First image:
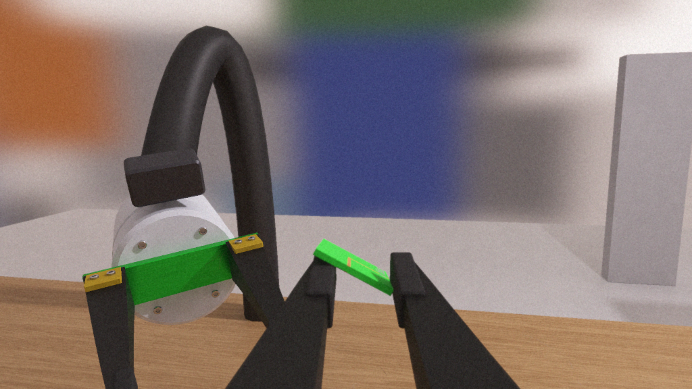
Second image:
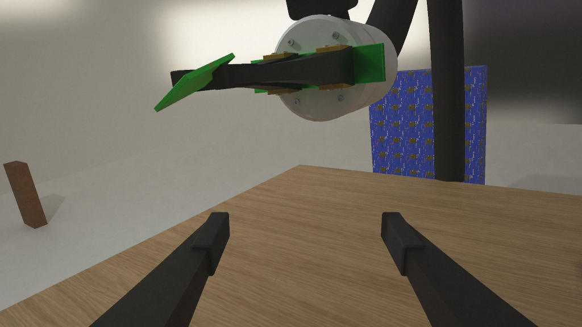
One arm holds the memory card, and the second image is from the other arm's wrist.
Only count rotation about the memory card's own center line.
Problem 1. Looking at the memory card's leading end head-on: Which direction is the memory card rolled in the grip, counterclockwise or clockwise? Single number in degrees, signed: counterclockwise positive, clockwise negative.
28.1

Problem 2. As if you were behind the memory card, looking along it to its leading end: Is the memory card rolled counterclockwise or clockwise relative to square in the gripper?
clockwise

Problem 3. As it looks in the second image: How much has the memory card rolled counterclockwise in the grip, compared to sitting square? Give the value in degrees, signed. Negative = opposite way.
28.1

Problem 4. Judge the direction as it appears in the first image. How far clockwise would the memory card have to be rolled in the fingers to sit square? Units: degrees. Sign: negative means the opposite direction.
-28.1
